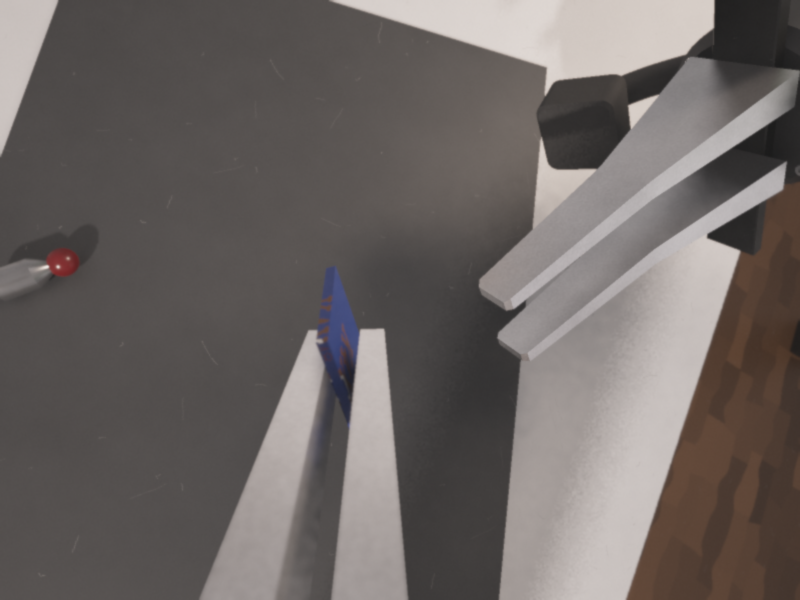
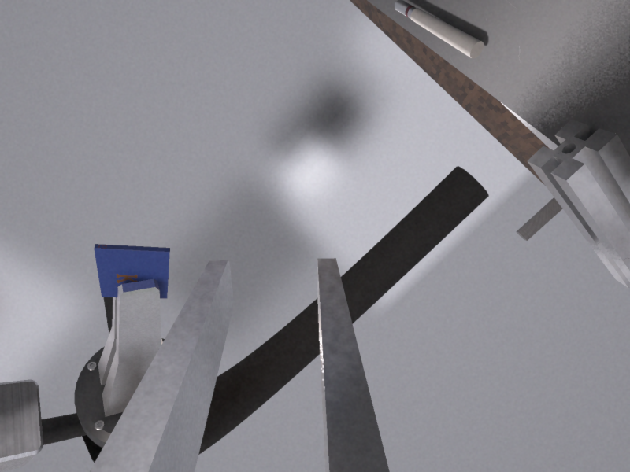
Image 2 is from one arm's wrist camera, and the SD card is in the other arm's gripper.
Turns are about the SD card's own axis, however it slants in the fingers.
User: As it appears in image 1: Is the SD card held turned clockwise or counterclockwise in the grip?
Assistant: counterclockwise
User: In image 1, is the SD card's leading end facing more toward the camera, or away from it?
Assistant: away
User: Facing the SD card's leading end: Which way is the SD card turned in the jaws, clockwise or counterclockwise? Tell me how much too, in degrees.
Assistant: clockwise, 14 degrees
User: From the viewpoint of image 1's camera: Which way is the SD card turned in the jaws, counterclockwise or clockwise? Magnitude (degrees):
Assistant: counterclockwise, 14 degrees
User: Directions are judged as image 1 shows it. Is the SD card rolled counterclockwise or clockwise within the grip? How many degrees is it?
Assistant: counterclockwise, 14 degrees
